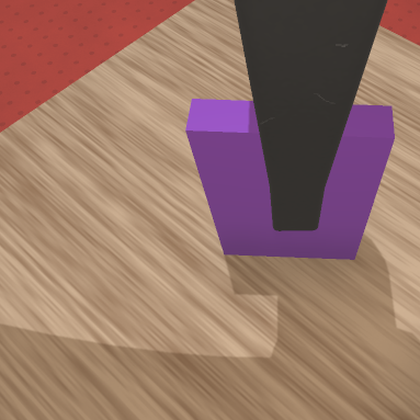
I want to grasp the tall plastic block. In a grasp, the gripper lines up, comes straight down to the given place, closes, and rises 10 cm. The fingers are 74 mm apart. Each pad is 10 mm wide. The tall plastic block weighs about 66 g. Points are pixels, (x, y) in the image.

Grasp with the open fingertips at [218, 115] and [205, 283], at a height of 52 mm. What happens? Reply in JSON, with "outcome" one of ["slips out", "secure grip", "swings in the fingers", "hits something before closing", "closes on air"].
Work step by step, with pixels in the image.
Way in: clear.
The fingers overlap it by 39 mm from their tips.
Width at the pads: 12 mm
Once gripped, the pads press on it head-on.
Weight: about 66 g
Center of mass: [290, 195], 30 mm horizontally from the middle of where it's gripped
The pads can hold that.
Answer: {"outcome": "secure grip"}
